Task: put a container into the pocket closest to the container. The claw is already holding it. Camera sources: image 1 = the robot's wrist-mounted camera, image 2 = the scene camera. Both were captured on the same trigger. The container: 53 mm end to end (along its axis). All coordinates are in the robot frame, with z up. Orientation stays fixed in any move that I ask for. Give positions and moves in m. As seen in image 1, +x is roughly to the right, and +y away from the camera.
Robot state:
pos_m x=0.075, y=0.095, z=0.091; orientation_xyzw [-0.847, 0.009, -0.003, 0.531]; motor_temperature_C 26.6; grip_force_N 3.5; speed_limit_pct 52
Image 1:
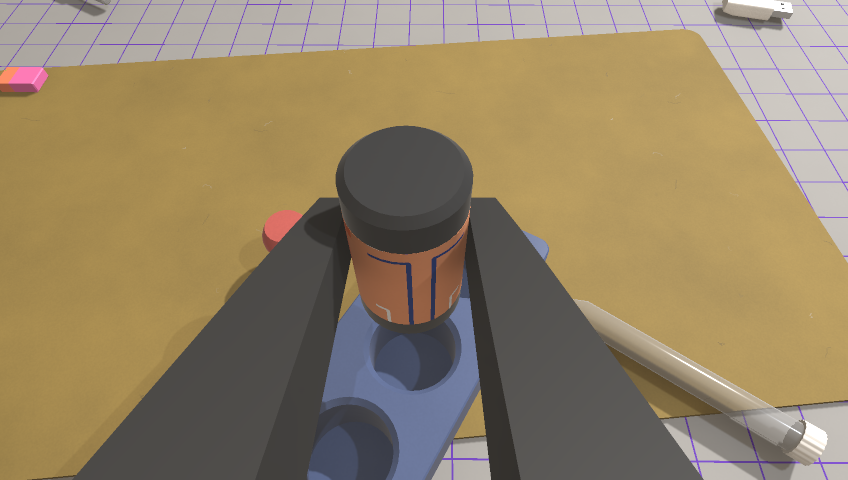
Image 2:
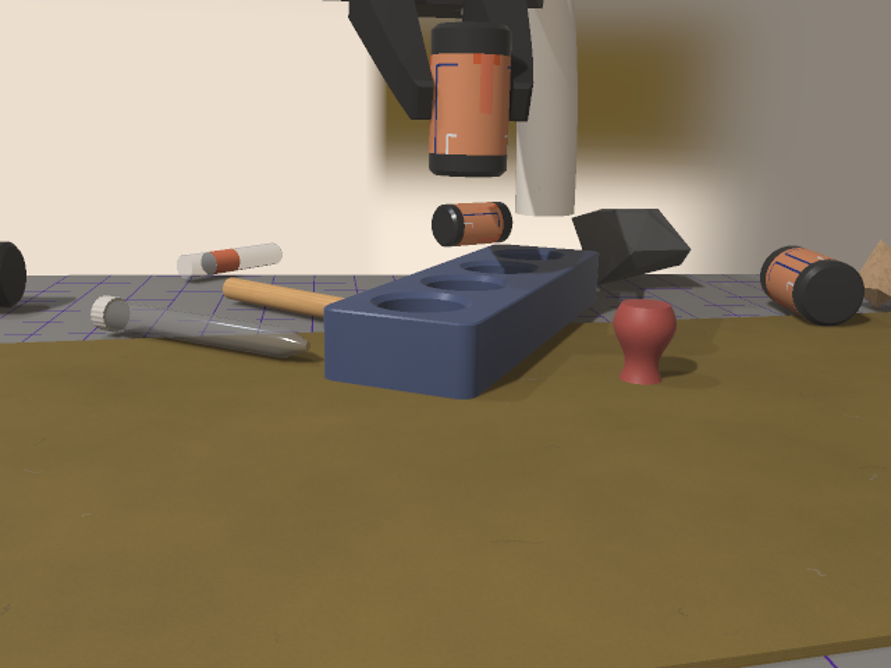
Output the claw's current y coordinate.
0.095 m

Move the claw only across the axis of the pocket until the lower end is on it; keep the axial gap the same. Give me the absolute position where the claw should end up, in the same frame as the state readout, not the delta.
x=0.075, y=0.095, z=0.091

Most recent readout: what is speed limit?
52%

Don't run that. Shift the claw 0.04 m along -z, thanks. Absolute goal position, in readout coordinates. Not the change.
x=0.075, y=0.095, z=0.051
